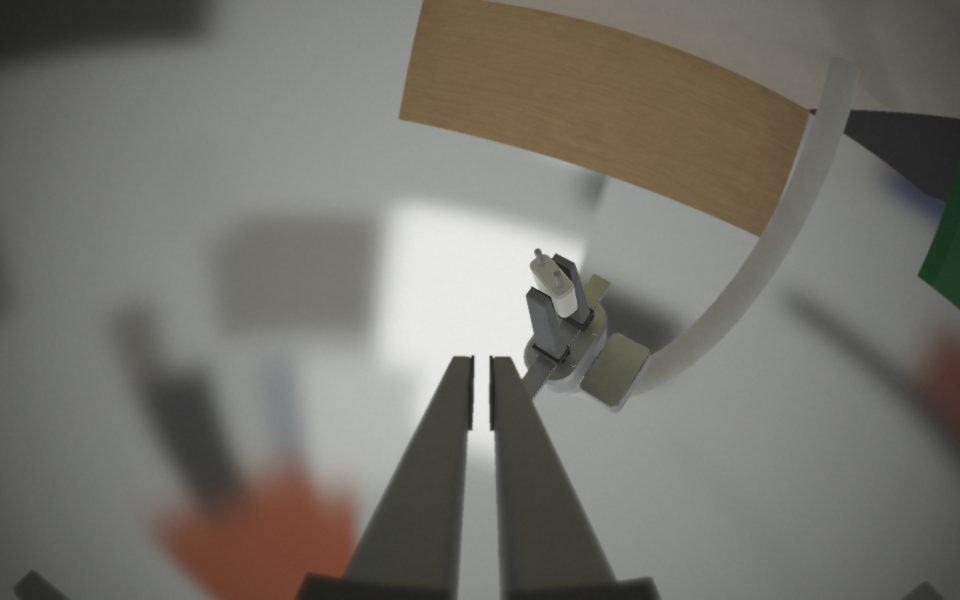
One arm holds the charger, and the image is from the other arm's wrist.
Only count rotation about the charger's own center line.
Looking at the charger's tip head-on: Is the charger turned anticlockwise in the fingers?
No
